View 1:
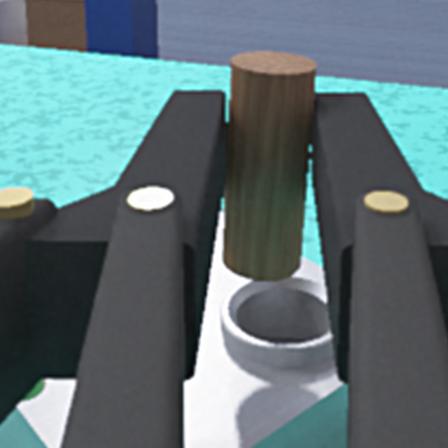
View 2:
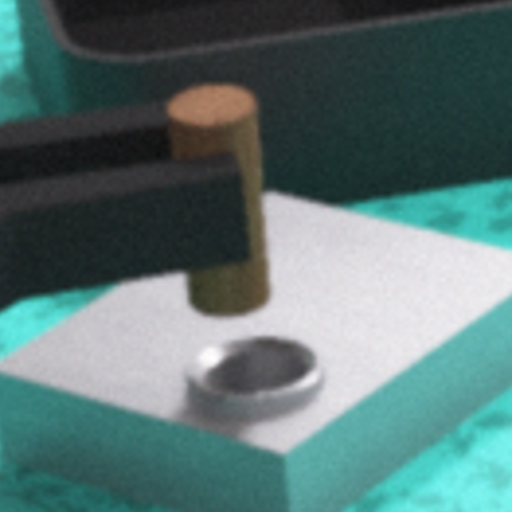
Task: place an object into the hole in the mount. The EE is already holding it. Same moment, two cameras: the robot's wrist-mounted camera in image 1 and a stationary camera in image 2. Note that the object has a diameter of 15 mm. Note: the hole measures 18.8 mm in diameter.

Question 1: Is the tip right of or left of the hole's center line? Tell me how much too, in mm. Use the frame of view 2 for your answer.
Left, 3.2 mm
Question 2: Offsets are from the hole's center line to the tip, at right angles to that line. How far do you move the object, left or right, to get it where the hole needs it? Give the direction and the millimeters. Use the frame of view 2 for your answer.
3.2 mm right
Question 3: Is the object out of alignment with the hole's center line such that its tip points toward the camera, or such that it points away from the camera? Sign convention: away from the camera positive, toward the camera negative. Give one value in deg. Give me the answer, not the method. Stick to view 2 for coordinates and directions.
3
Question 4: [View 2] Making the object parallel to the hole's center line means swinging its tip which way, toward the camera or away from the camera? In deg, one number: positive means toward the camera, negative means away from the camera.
3
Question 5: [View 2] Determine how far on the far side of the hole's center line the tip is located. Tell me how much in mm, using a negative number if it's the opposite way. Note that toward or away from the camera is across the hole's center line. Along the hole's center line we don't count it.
4.2
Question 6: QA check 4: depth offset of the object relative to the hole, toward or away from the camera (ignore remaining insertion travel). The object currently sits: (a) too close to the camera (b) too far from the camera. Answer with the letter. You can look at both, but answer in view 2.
b
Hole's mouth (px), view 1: (284, 307)
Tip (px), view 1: (261, 259)
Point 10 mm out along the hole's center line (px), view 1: (285, 260)
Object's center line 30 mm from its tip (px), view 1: (271, 104)
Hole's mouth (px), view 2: (255, 365)
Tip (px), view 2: (229, 297)
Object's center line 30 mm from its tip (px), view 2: (215, 145)
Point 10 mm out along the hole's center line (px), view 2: (249, 314)
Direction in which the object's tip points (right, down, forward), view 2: [0.04, 0.82, 0.56]
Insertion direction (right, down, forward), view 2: [0.06, 0.85, 0.52]
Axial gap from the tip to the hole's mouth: 11.7 mm
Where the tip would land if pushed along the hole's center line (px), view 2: (236, 356)
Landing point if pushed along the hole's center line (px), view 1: (260, 315)
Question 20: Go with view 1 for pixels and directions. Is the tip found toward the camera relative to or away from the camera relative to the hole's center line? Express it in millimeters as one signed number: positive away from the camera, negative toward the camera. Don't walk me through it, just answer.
-2.7
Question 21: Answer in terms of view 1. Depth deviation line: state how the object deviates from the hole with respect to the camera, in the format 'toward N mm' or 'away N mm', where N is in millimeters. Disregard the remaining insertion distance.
toward 2.7 mm
